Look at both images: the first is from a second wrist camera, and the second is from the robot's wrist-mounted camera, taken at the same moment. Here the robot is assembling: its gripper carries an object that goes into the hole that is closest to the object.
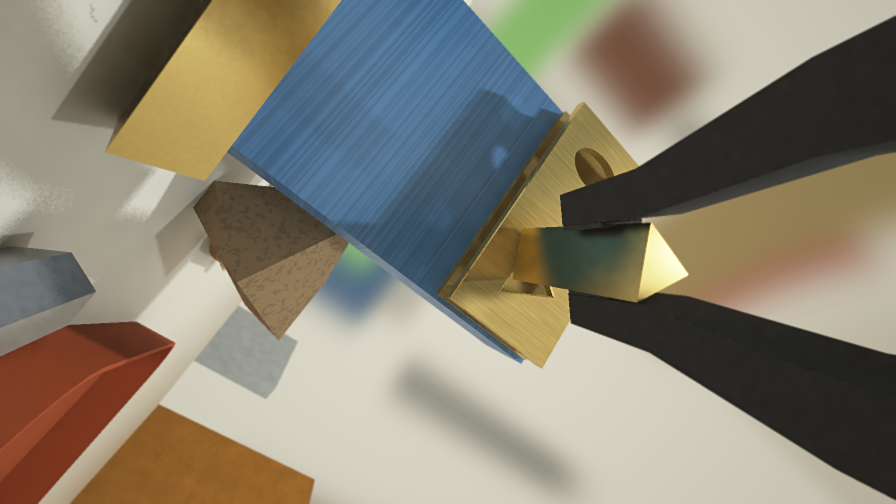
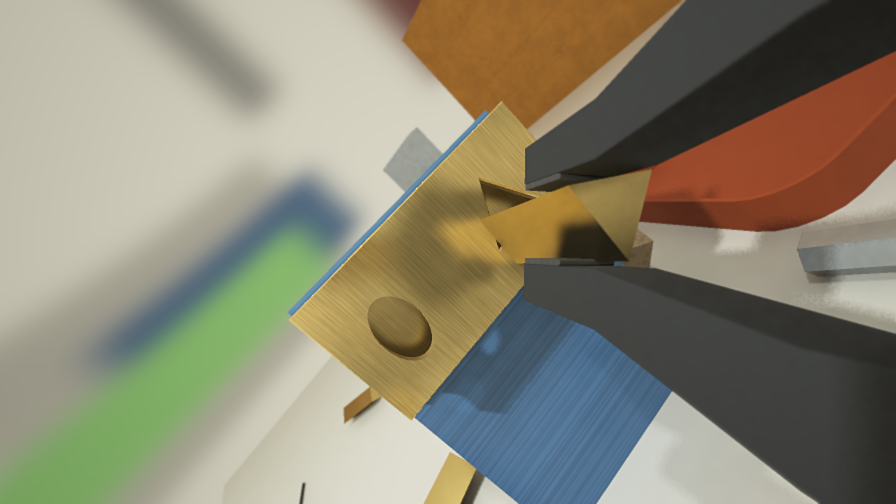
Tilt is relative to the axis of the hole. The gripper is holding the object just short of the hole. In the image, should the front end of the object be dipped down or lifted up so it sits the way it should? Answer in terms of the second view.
up

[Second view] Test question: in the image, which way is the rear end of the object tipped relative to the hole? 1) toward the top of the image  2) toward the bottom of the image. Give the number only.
1

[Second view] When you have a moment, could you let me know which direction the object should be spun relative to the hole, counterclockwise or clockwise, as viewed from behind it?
Clockwise

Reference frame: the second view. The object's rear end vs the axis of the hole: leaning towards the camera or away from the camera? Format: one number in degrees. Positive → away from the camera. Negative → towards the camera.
-1

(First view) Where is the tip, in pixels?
(529, 256)

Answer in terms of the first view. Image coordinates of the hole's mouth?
(530, 276)

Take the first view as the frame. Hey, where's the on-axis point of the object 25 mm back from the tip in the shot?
(575, 260)

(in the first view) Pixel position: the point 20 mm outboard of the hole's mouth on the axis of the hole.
(564, 280)

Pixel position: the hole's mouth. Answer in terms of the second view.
(508, 209)

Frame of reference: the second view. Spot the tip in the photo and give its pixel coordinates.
(509, 230)

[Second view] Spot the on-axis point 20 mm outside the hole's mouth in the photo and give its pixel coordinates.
(536, 200)

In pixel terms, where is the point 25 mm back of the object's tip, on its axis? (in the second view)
(545, 222)

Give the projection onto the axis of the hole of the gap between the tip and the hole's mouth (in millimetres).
0.6

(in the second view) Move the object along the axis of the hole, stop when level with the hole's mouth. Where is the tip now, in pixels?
(508, 231)

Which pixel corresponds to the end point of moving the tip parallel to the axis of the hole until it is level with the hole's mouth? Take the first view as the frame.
(528, 256)
